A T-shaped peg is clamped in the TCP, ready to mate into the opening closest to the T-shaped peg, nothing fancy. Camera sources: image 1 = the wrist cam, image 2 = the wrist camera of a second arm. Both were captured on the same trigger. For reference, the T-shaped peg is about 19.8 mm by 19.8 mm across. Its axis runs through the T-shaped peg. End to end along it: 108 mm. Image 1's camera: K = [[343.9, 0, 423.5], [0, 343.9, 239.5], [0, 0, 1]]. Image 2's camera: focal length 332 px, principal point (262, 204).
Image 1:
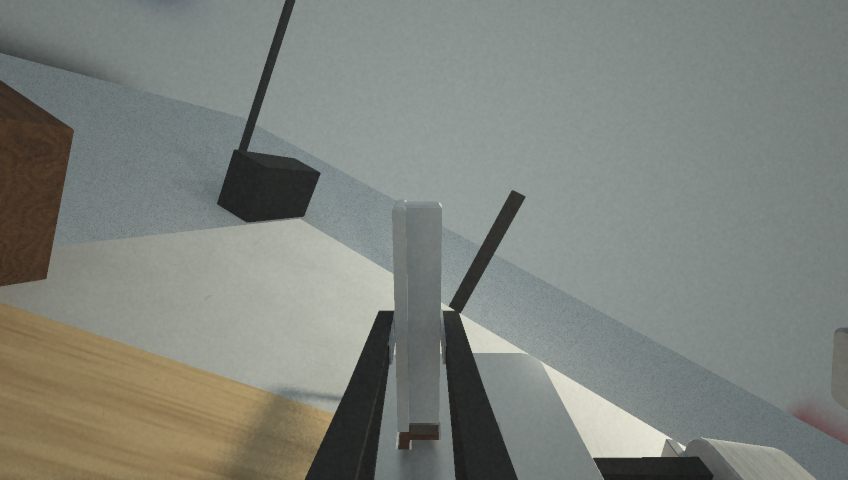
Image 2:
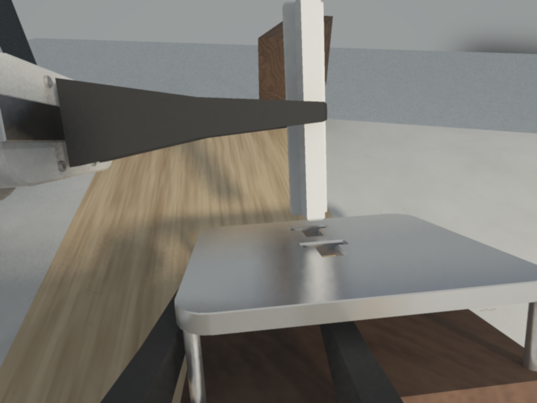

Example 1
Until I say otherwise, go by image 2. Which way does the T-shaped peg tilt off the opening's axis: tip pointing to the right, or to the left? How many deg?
0°

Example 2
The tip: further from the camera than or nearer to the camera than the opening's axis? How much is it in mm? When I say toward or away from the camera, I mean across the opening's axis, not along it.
0.0 mm
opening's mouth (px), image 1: (419, 430)
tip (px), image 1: (418, 417)
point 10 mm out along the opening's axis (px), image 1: (418, 414)
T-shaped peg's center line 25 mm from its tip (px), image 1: (418, 375)
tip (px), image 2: (311, 216)
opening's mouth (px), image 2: (311, 230)
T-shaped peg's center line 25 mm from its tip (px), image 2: (310, 170)
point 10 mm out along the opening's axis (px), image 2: (311, 212)
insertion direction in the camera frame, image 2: [0.06, 0.98, 0.18]
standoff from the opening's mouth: 7.9 mm
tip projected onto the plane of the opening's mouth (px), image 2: (311, 230)
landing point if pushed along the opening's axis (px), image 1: (419, 430)
